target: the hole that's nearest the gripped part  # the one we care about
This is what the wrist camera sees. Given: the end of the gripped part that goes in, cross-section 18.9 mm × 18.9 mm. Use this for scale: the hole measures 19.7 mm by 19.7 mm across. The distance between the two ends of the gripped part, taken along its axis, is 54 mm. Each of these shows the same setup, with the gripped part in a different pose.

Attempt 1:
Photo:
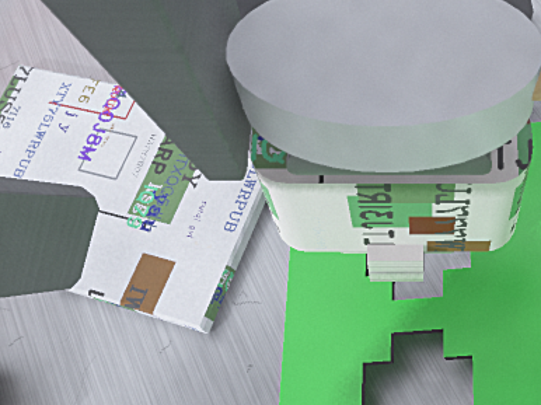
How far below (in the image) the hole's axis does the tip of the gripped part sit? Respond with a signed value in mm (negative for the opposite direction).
2
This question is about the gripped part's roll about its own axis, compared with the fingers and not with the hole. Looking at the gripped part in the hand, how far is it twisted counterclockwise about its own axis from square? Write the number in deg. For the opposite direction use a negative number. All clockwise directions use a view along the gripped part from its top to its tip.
0
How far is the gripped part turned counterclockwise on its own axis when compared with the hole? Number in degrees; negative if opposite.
0
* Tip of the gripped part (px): (397, 230)
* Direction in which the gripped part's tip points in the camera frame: [0.00, 0.40, 0.92]
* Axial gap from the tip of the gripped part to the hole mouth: 13 mm

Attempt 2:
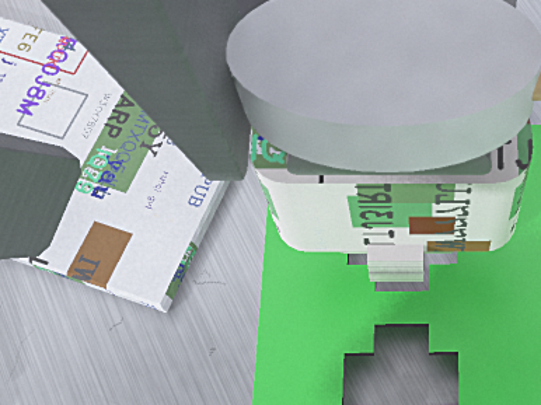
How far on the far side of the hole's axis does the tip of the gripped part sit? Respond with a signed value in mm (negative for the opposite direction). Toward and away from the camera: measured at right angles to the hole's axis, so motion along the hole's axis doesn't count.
-3
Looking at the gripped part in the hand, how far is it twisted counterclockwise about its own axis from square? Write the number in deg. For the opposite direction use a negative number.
0
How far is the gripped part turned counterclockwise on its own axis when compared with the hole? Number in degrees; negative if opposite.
0
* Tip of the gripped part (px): (397, 230)
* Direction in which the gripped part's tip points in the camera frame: [0.00, 0.40, 0.92]
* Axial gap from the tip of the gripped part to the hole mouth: 11 mm

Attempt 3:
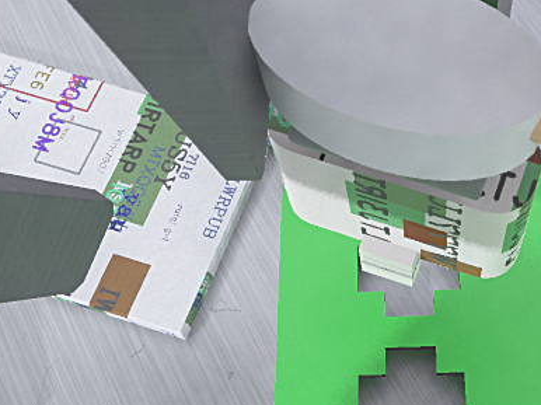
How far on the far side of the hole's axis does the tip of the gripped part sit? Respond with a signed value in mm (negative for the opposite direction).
-2
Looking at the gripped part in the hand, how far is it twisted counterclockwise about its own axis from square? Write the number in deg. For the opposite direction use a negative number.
-19
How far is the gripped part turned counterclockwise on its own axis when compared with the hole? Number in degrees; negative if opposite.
-21
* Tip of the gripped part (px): (406, 230)
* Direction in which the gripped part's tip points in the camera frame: [0.00, 0.40, 0.92]
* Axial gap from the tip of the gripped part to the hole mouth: 23 mm

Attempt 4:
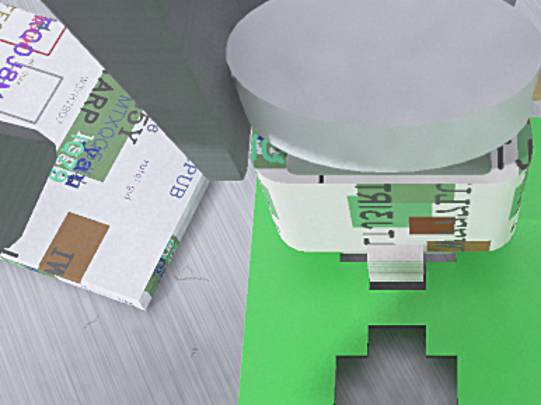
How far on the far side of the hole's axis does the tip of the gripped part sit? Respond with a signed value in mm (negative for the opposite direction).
0
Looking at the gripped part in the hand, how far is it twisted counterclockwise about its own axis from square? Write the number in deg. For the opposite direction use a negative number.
0
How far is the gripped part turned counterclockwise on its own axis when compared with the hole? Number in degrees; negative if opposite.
0
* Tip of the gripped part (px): (397, 230)
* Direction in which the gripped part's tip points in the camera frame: [0.00, 0.40, 0.92]
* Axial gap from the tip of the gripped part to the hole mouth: 2 mm

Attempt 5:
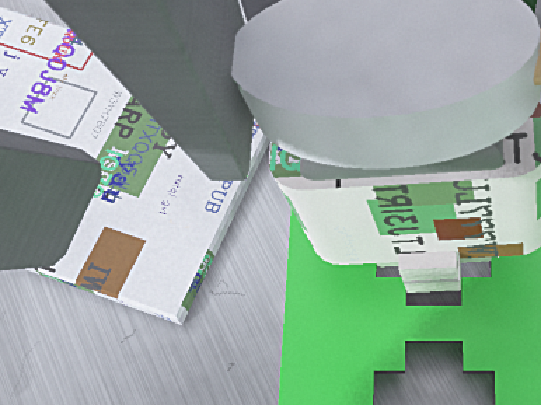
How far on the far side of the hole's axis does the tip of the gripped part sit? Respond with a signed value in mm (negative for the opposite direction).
0
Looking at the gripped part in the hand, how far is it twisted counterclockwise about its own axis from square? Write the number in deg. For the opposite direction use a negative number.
0
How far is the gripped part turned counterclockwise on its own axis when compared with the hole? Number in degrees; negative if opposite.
0
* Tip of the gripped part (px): (434, 241)
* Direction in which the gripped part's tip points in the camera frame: [0.13, 0.45, 0.89]
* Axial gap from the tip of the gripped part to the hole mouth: 5 mm

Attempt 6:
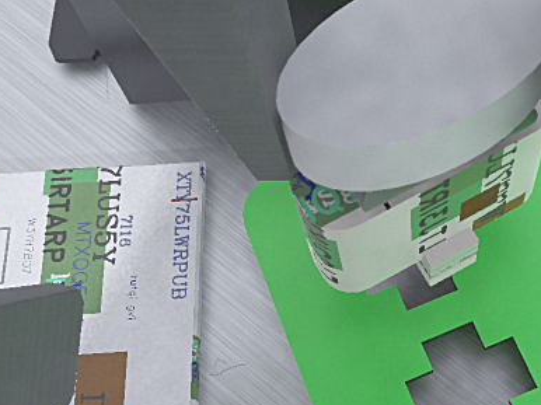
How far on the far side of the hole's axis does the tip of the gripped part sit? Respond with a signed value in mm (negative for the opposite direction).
1
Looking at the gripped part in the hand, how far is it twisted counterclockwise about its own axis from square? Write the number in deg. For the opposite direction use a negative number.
30
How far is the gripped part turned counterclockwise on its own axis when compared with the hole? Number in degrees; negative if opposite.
7
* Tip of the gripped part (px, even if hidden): (424, 230)
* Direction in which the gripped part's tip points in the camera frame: [0.00, 0.40, 0.92]
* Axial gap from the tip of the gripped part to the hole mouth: 6 mm

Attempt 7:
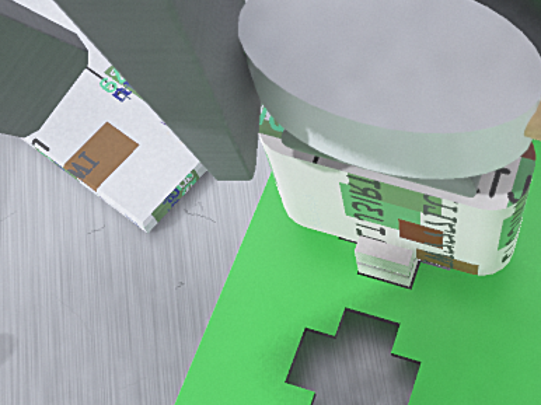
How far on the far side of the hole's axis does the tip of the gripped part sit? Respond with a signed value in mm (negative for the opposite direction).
0
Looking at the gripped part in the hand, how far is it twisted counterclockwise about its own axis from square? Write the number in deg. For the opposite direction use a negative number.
-17
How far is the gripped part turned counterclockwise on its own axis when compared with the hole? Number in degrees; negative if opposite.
0
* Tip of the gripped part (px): (401, 230)
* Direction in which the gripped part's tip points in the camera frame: [0.00, 0.40, 0.92]
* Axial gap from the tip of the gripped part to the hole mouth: 0 mm

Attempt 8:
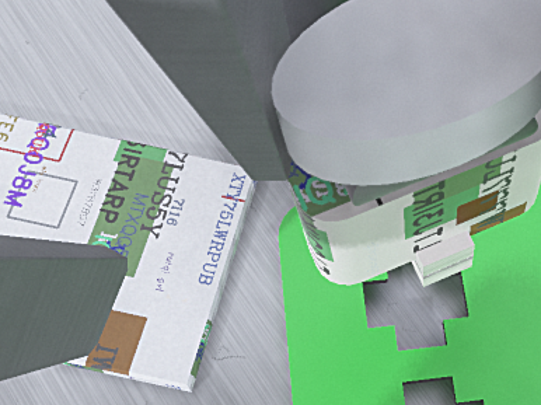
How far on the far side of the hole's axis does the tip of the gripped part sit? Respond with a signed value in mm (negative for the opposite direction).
3
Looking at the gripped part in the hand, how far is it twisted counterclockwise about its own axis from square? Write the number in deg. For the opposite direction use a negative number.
24
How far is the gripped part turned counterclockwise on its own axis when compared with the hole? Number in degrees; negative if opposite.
16
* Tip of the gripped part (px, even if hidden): (424, 230)
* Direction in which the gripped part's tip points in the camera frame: [0.00, 0.40, 0.92]
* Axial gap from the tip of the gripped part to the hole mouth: 26 mm
